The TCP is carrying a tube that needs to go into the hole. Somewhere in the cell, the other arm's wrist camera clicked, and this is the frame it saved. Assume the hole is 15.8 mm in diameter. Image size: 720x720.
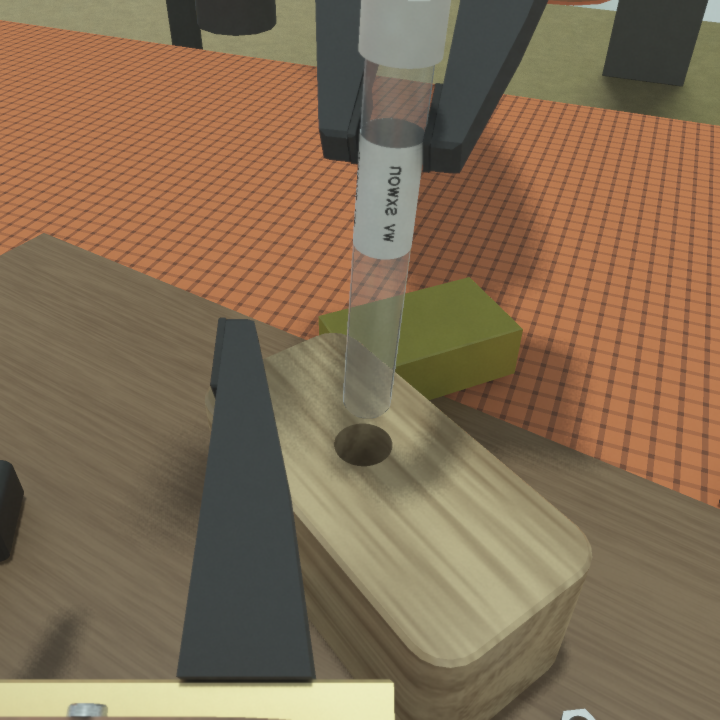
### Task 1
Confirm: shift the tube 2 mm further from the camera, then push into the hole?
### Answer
No. Swing the tube's upper end 3° to the left and 3° further from the camera, pivoting on its bottom. Then make that move, and guide it straight in.
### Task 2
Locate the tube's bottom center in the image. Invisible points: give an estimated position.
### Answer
(366, 402)
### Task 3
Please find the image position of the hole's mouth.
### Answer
(363, 444)
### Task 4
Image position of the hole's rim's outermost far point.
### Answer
(363, 423)
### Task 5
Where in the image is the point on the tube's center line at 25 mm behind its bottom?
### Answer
(373, 327)
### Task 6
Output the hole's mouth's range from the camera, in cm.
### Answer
19.7 cm
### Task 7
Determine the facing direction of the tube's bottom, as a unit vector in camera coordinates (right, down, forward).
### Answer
[-0.07, 0.73, 0.68]
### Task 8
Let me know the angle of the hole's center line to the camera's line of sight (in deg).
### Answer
43
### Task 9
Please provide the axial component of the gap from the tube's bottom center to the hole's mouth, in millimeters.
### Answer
17
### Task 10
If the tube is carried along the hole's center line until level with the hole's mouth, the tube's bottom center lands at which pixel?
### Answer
(365, 449)
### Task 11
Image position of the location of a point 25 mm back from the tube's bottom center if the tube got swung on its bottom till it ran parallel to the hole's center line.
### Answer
(368, 323)
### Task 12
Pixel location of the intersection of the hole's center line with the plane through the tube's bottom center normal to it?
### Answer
(364, 397)
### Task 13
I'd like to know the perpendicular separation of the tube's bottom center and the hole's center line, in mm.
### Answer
2
